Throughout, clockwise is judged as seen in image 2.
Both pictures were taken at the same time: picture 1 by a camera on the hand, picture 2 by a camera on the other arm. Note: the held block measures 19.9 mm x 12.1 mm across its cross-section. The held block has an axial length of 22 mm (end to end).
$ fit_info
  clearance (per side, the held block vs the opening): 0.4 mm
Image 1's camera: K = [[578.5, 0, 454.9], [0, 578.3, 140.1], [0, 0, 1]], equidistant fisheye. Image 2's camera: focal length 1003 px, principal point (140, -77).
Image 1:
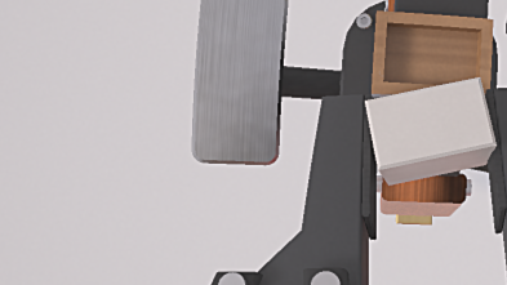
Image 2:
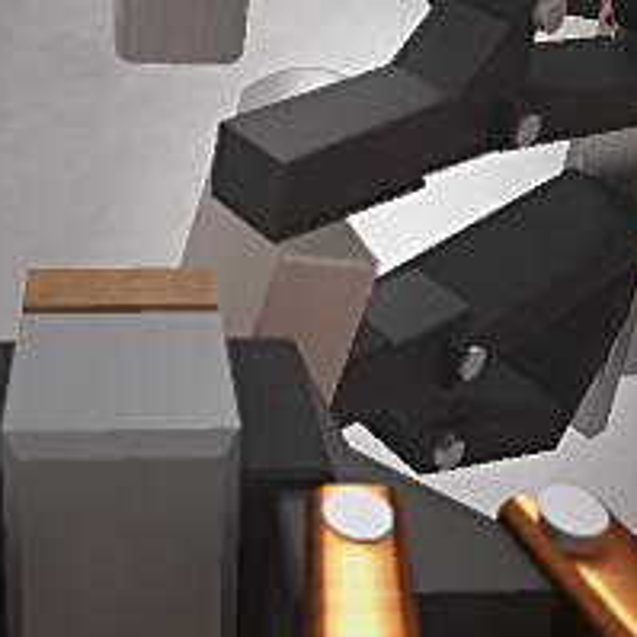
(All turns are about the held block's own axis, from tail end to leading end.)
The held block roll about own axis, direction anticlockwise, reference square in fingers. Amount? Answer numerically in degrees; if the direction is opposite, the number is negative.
-9
